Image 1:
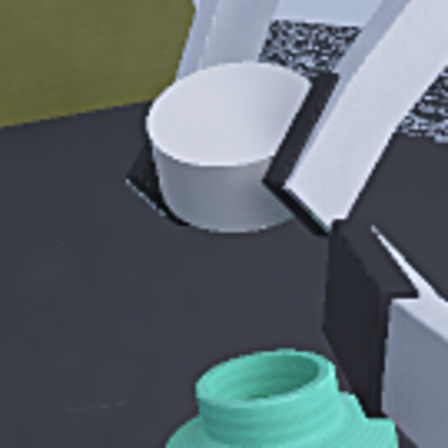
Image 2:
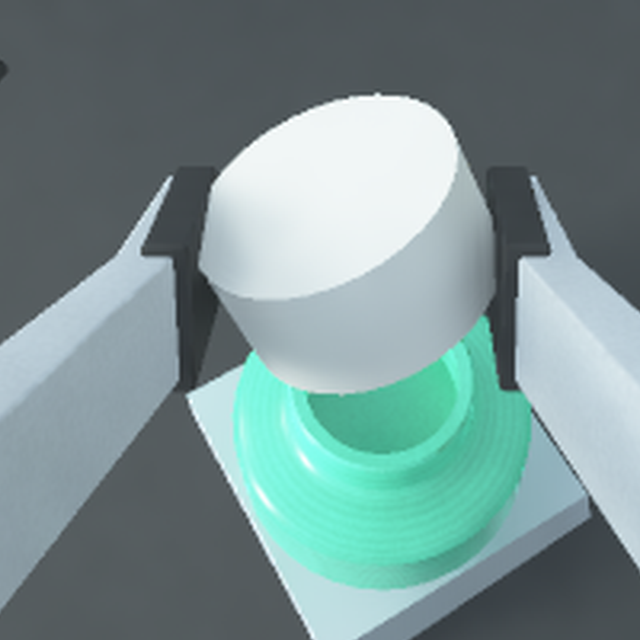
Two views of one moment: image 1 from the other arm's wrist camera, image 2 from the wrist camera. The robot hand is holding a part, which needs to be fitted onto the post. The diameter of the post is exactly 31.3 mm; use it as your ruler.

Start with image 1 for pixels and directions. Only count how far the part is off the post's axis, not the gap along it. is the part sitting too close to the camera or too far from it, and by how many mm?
too far from the camera, 3 mm

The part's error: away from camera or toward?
Away from the camera.

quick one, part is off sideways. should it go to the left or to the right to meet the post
to the left

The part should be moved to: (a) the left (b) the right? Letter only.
a

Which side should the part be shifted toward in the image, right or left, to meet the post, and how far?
Left, 4 mm

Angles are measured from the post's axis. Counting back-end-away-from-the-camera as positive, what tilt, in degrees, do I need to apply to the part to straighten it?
28 degrees
